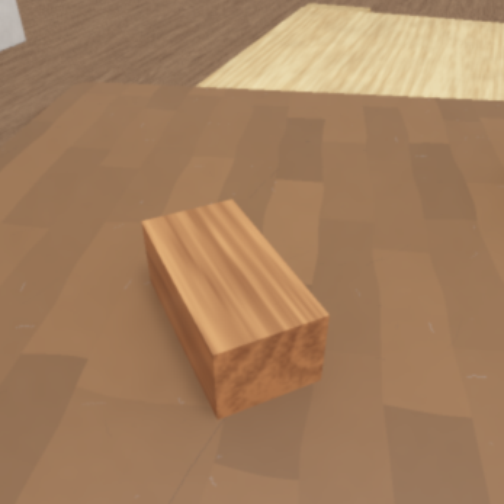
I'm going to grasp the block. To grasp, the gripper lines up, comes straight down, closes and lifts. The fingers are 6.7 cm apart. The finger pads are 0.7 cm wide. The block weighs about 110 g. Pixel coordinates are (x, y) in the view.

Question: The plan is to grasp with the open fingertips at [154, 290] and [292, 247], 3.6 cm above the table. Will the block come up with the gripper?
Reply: Yes.
